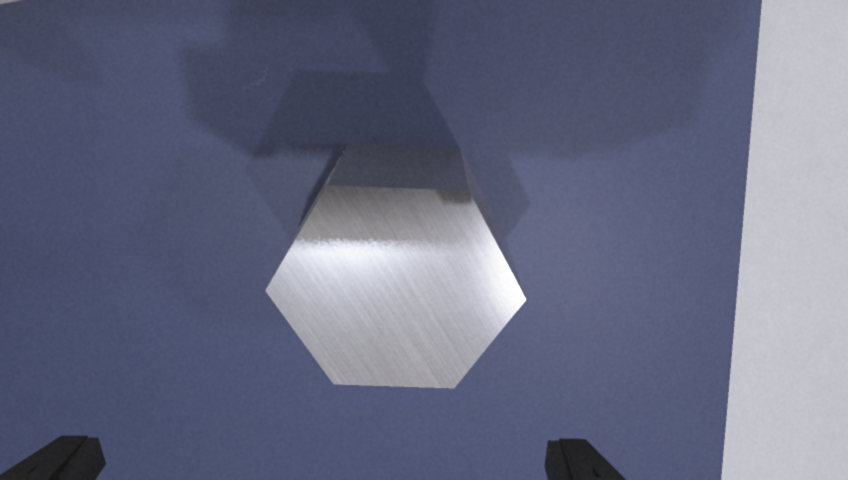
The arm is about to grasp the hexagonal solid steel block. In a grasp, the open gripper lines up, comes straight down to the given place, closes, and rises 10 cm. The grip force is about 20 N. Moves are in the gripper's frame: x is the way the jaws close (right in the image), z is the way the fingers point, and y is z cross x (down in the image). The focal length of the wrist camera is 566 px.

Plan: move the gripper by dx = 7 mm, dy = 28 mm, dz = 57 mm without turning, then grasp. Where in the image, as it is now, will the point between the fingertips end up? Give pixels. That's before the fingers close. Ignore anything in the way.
[396, 367]

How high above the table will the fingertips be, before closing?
22 mm

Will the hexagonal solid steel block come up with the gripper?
No

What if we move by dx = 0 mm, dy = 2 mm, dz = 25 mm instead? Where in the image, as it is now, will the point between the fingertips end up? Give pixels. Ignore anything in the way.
[347, 360]

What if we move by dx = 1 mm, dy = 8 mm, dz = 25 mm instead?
[355, 385]

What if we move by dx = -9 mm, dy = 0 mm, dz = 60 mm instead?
[326, 263]

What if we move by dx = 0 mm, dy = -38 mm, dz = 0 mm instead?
[303, 203]

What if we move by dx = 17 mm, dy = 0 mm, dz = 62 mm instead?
[435, 260]
